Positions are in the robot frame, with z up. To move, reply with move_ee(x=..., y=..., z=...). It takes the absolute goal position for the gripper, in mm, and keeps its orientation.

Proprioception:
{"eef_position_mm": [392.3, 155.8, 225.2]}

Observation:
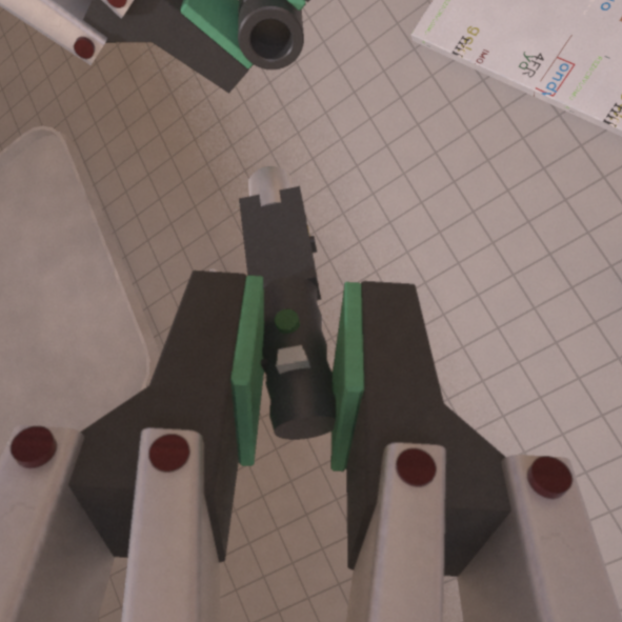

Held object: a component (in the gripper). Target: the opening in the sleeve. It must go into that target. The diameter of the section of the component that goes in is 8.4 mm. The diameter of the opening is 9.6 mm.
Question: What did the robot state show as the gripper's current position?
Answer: [392.3, 155.8, 225.2]
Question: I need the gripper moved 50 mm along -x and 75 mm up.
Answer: move_ee(x=342.3, y=155.8, z=300.2)
